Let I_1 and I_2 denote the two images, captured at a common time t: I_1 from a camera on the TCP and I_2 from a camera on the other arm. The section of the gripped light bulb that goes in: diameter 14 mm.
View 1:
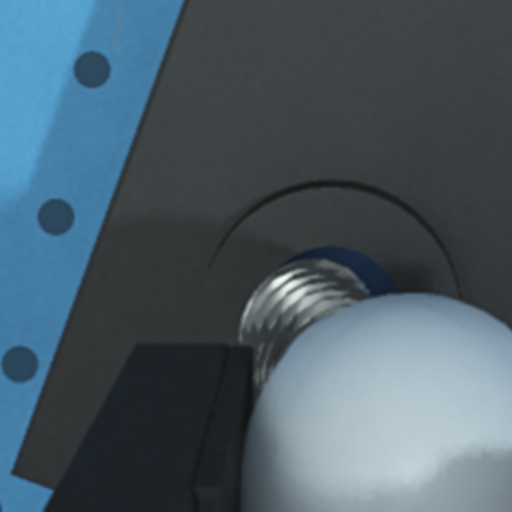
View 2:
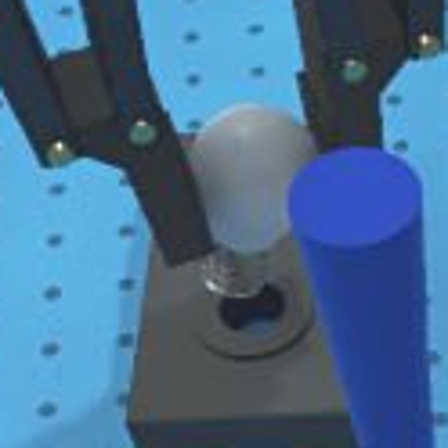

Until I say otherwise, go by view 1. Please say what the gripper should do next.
Tilt the gripped light bulb's tail end 20° to the left and 4° further from the camera, pivoting on its leading end. Move the gripped light bulb 2.5 mm to the right and 2.4 mm further from the camera. Then guide it straight in.
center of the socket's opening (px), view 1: (330, 318)
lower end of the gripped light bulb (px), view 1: (304, 326)
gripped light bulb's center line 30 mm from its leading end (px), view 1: (408, 475)
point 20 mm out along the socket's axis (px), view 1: (318, 413)
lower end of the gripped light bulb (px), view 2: (233, 278)
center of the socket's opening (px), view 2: (252, 307)
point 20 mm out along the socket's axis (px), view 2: (236, 247)
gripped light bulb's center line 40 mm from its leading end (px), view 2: (264, 135)
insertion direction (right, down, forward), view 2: [0.03, 0.59, 0.81]
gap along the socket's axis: 8.1 mm
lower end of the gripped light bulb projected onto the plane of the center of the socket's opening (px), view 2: (239, 301)
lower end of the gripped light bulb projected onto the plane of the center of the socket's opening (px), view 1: (309, 292)
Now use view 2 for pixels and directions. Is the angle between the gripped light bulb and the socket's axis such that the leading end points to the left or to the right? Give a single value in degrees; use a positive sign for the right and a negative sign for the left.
-20
